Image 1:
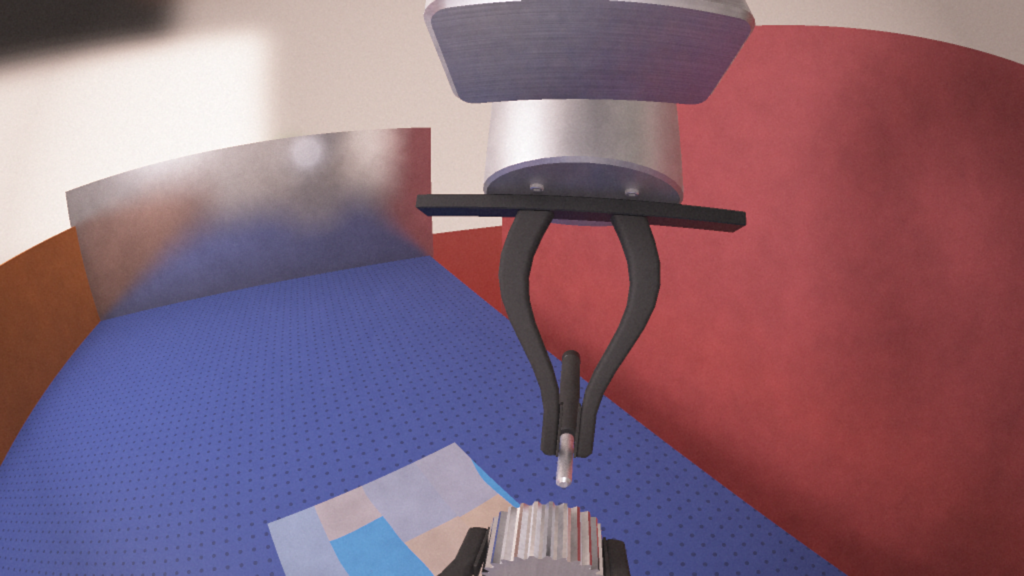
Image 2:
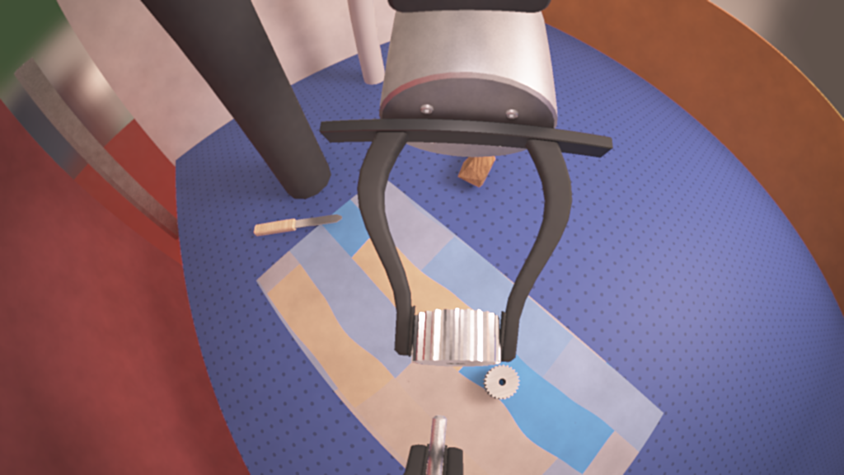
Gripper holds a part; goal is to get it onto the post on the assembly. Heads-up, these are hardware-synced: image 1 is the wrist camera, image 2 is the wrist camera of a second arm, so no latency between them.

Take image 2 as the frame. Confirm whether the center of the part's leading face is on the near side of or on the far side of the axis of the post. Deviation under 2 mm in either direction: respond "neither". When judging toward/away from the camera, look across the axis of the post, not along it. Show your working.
Image 2: leading end at (455, 363), post at (440, 415)
Image 1: leading end at (545, 532), post at (563, 484)
Let g be the gap along the axis, d the offset away from image 2's camera, and s the offset to the right in image 2
s ≈ 4.4 mm
In image 2 it looks 21.9 mm out along the axis: 1.0 g + 0.09 d = 21.9
In image 1 it looks 16.7 mm out along the axis: 0.78 g + 0.63 d - 0.03 s = 16.7
Solving: g = 21.9 mm, d = -0.4 mm
So: neither

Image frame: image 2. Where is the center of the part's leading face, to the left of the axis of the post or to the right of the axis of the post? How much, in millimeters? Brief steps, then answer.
Leading end at (455, 363), post at (440, 415)
Gap along the axis ≈ 22.1 mm
Pushed straight on, it lands at (451, 416)
Its miss has a component of 11.2 px right
Scale that way ≈ 2.52 px/mm
Offset = 11.2 / 2.52 = 4.4 mm
So: right, 4.4 mm

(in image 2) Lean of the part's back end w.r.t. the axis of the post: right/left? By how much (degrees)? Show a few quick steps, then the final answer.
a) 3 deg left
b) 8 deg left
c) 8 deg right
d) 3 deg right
Leading end at (455, 363)
10 mm back along its center line: (456, 340)
If it were straight, that would be at (457, 340)
The difference has a component of 1.2 px left
At about 2.41 px/mm, that's 1.2 / 2.41 = 0.5 mm
Its back end leans asin(0.5 / 10) = 3° that way, so its leading end points right
So: a
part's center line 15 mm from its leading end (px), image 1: (543, 571)
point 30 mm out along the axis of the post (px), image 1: (557, 554)
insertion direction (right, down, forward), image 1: [0.15, -0.37, 0.92]
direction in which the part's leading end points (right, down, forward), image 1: [0.10, -0.37, 0.92]
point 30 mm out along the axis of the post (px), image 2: (446, 344)
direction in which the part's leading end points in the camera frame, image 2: [-0.04, 0.89, -0.46]
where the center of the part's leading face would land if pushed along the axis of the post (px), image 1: (551, 483)

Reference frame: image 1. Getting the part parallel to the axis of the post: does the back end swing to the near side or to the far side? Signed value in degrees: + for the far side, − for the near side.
0
